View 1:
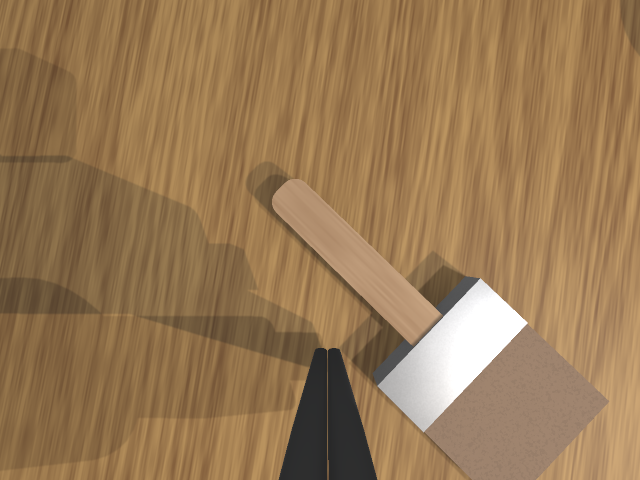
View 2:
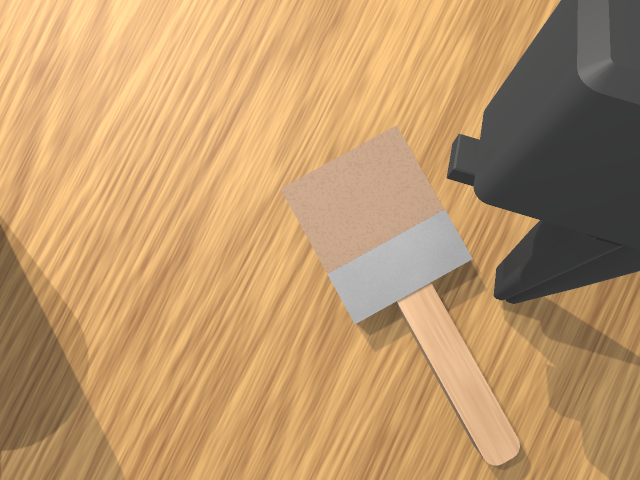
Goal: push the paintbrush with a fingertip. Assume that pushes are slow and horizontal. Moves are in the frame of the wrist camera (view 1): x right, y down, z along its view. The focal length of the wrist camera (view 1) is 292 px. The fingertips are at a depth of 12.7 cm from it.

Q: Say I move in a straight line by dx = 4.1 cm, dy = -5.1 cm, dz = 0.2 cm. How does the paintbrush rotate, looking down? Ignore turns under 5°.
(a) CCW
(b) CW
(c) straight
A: b
